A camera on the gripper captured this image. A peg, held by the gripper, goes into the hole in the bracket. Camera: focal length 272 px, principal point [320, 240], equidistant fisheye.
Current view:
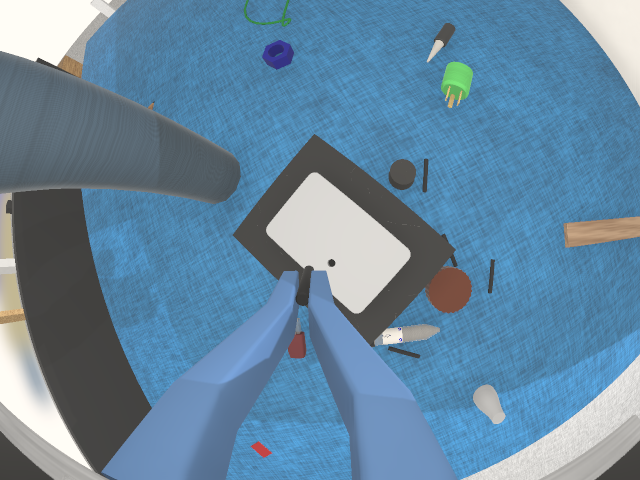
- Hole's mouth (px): [331, 263]
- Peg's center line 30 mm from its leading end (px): [303, 295]
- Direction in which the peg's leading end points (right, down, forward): [0.02, -0.15, 0.99]
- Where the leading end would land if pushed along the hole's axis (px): [331, 262]
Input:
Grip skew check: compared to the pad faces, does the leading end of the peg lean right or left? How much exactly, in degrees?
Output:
0°
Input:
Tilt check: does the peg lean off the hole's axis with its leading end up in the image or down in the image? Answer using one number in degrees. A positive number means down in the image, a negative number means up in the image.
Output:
-10
